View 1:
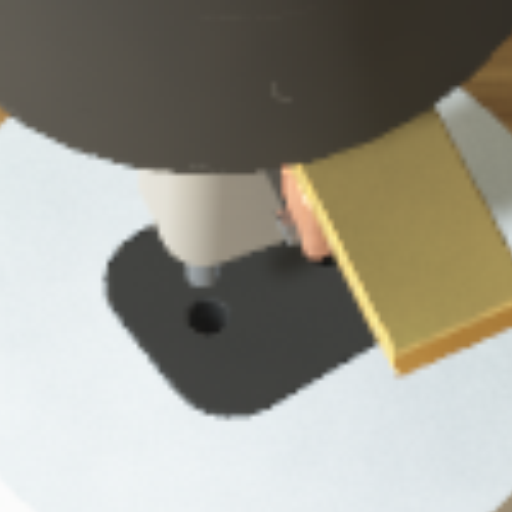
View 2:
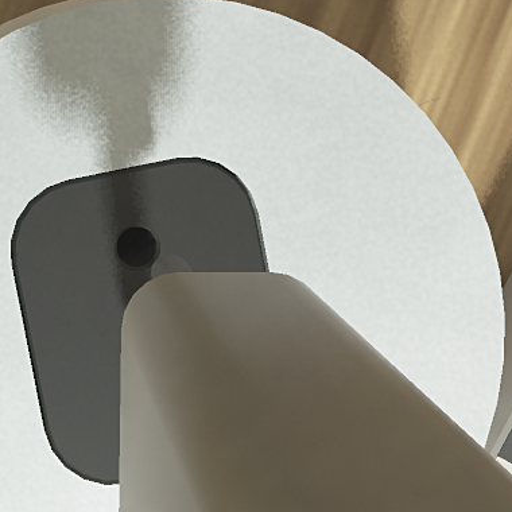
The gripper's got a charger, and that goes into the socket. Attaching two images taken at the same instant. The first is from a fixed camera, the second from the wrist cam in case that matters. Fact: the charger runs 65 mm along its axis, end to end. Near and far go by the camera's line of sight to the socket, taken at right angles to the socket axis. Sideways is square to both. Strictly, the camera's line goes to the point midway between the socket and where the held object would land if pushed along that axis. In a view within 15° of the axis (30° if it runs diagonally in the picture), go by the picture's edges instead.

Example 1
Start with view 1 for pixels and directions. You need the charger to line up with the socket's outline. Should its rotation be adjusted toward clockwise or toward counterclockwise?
It should be adjusted toward counterclockwise.
